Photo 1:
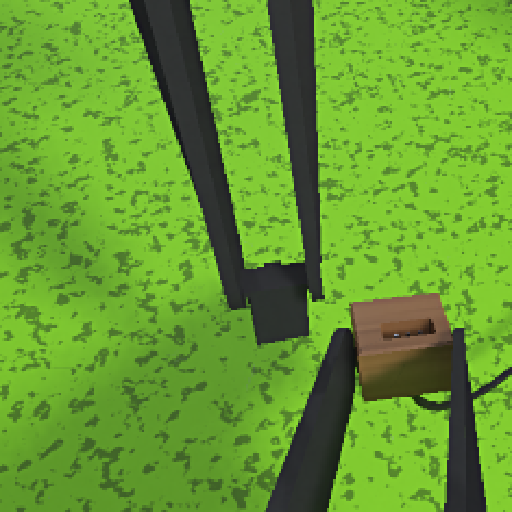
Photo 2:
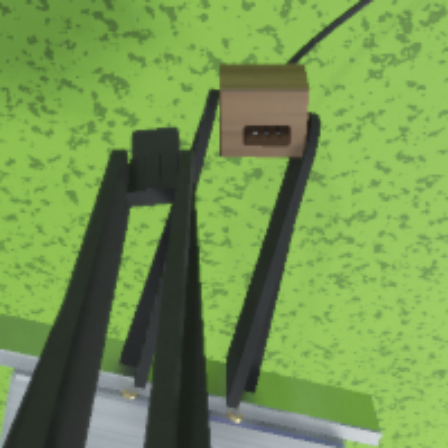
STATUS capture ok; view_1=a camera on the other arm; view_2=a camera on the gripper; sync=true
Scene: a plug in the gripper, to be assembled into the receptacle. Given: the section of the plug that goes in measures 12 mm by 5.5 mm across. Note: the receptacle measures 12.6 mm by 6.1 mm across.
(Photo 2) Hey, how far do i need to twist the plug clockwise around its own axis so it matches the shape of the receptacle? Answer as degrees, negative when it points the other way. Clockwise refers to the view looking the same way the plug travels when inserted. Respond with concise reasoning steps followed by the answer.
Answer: Across its leading end, its midline runs from [133, 137] to [178, 132]
Matched to the receptacle, that would run from [133, 135] to [179, 134]
So it's rolled about 6° counterclockwise
So: 6
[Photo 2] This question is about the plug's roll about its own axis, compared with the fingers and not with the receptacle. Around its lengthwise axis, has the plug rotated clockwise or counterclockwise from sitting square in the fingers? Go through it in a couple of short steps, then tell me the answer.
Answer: Across its leading end, its midline runs from [133, 137] to [178, 132]
Square in the fingers, that would run from [133, 135] to [179, 134]
So it's rolled about 6° counterclockwise
So: Counterclockwise
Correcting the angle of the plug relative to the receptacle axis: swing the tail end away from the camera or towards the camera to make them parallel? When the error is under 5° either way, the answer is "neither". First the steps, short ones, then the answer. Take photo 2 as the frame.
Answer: If it were straight, the plug would be seen about 30° from end-on
It's seen about 47° from end-on
Its tail end leans 47 - 30 = 17° away from the camera, so its leading end points towards the camera
So: Towards
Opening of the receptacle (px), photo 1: [407, 328]
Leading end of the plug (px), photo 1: [281, 331]
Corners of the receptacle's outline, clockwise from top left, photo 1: [379, 323], [431, 317], [436, 333], [383, 340]
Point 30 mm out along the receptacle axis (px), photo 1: [404, 219]
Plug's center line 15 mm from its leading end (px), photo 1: [277, 293]
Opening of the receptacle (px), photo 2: [267, 136]
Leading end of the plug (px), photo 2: [156, 134]
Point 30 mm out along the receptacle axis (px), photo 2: [272, 200]
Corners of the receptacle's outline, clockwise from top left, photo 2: [243, 125], [291, 125], [290, 146], [242, 146]
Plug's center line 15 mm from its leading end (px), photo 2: [155, 179]
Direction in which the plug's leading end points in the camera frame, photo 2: [-0.03, -0.77, 0.63]
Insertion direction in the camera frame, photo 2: [0.03, -0.54, 0.84]
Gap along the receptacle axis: 2.5 mm
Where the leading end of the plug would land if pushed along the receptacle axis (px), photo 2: [156, 130]
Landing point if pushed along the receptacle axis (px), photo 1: [283, 339]
